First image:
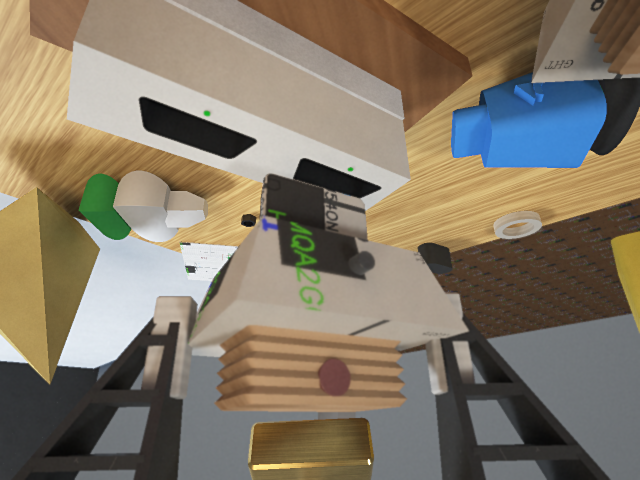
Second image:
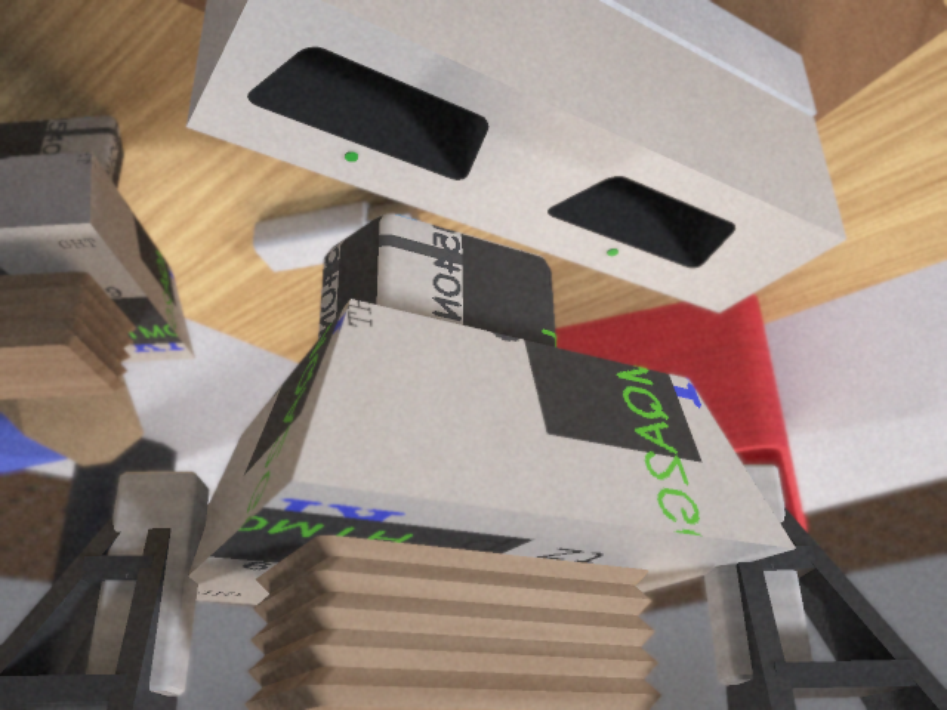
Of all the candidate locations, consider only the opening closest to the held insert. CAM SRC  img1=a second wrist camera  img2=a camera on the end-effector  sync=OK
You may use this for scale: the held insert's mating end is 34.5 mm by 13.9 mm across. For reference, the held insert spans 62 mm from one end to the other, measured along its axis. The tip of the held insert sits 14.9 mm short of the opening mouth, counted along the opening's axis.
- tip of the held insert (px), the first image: (308, 197)
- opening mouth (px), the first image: (334, 182)
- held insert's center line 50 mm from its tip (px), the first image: (310, 359)
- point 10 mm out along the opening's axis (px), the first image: (335, 206)
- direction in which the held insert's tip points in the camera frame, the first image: [-0.02, -0.89, 0.45]
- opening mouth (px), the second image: (382, 115)
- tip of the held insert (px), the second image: (449, 258)
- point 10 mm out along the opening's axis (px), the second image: (380, 172)
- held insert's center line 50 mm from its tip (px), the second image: (452, 610)
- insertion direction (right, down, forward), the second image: [-0.03, -0.89, 0.46]
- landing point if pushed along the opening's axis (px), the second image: (448, 177)
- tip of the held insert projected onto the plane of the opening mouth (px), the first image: (309, 159)
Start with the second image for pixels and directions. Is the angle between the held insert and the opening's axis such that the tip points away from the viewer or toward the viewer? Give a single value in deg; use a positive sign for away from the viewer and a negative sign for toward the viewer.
-0.6
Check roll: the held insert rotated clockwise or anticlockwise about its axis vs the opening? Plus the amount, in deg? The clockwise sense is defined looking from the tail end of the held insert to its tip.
anticlockwise, 4.2 degrees
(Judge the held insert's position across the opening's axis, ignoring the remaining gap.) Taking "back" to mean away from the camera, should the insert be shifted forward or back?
forward
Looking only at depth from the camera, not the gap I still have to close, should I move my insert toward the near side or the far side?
Toward the near side.
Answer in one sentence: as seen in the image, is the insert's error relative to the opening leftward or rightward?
Its error is rightward.
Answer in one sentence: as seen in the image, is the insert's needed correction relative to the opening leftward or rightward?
Its needed correction is leftward.
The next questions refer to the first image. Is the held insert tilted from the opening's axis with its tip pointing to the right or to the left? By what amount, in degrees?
left, 0.5 degrees
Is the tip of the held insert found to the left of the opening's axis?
yes
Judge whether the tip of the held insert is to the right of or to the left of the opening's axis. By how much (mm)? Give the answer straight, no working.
left, 8.7 mm
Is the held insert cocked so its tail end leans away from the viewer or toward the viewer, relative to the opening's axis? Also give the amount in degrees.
toward, 0.6 degrees
